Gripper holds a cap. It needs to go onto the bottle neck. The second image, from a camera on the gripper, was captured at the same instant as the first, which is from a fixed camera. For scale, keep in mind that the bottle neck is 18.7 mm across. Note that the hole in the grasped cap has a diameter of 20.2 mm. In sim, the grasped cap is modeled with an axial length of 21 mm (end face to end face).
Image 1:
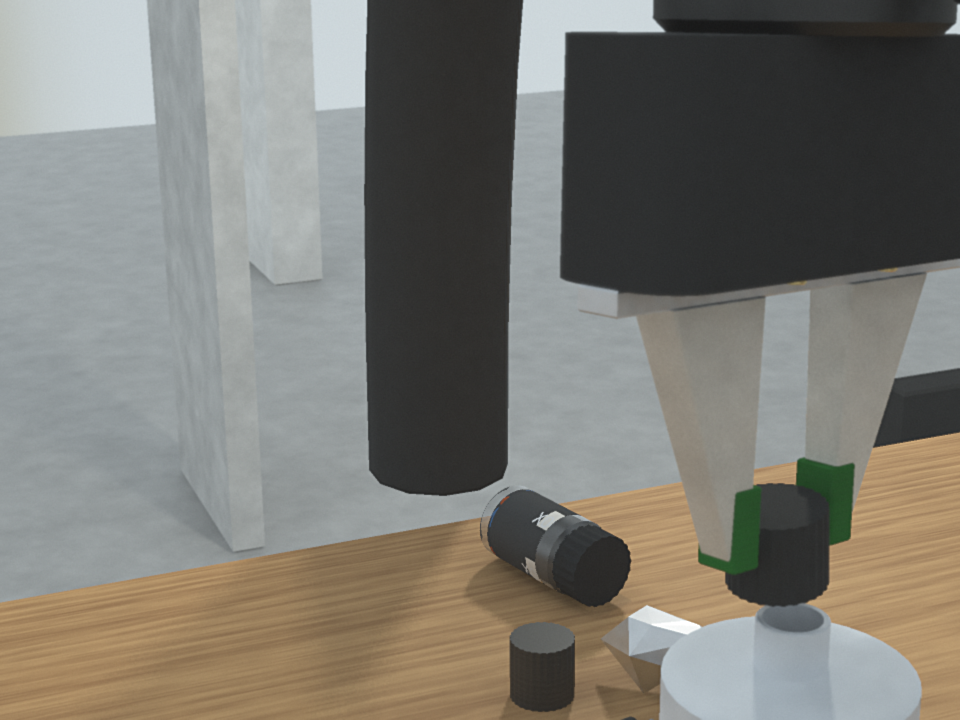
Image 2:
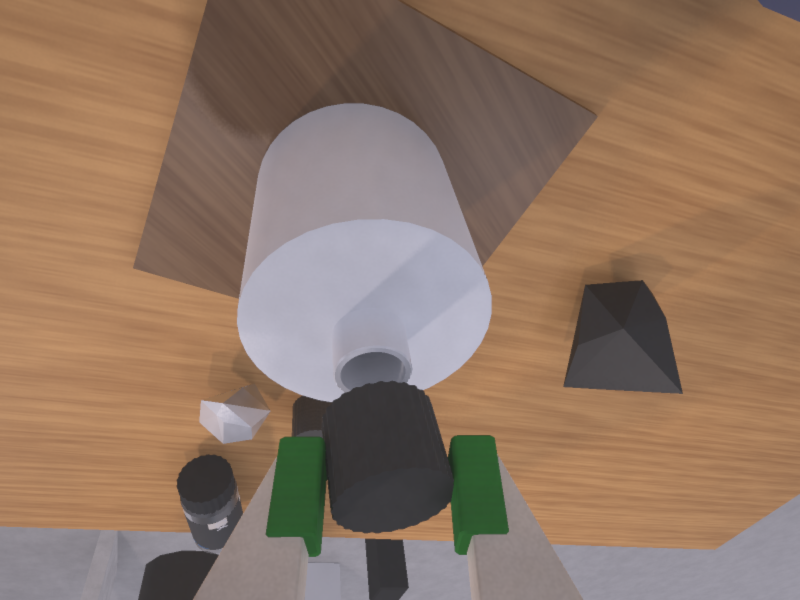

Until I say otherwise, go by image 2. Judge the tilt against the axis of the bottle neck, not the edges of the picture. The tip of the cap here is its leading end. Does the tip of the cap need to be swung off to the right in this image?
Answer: Yes.
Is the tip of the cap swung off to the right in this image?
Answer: No.
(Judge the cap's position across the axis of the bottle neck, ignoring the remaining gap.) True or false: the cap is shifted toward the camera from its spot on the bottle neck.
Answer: False
